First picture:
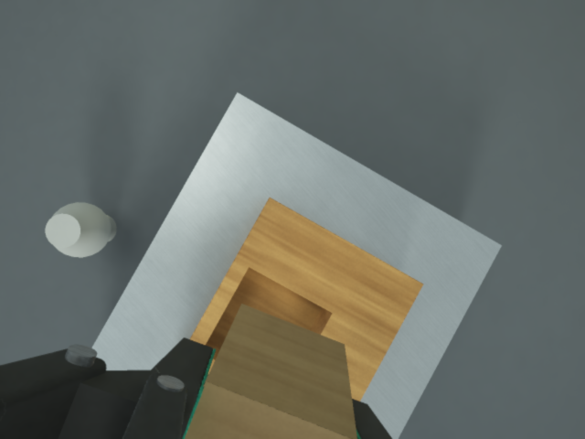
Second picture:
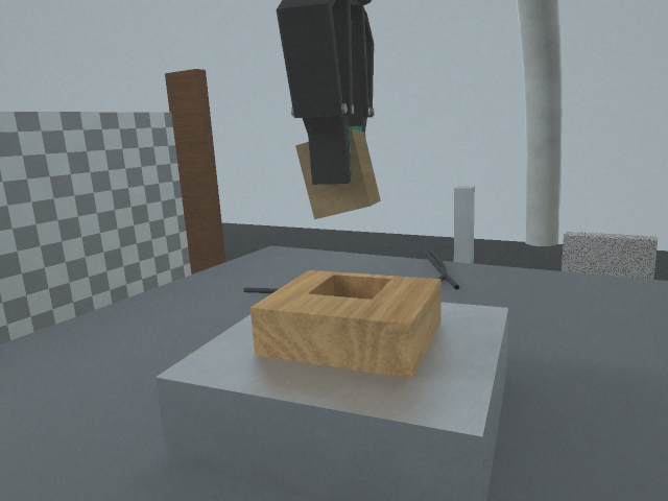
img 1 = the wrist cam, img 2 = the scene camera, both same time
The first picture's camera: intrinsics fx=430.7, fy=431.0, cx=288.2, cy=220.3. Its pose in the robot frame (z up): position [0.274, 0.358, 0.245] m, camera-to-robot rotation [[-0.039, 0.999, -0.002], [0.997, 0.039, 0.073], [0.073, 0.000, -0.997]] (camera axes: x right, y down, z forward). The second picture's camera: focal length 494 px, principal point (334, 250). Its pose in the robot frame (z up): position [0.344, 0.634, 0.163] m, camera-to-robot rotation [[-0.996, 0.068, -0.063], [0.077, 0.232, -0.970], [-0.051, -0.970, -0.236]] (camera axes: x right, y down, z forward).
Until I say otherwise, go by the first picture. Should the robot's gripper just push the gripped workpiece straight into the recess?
No. Swing the gripped workpiece's rear end 8° to the right and 10° toward the top of the picture, pivoting on its leading end. Twist it 8° clockwise, as seen from its rear end. Then push it straight in.

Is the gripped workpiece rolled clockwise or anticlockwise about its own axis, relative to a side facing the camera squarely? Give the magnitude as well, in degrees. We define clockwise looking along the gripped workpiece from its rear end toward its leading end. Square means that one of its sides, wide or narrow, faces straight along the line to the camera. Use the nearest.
clockwise, 11°
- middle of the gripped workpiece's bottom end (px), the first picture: (273, 370)
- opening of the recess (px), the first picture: (267, 332)
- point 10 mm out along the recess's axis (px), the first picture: (268, 339)
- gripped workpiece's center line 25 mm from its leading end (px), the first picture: (262, 426)
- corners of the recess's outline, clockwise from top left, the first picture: (248, 267), (332, 313), (285, 397), (200, 352)
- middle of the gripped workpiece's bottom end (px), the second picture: (348, 210)
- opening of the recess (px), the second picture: (351, 286)
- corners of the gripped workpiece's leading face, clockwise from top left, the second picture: (314, 219), (330, 213), (380, 201), (370, 206)
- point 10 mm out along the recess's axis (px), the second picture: (350, 269)
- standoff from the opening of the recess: 44.3 mm
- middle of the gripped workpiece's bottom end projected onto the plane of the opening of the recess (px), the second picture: (352, 286)
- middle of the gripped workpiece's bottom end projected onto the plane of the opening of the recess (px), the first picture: (269, 331)
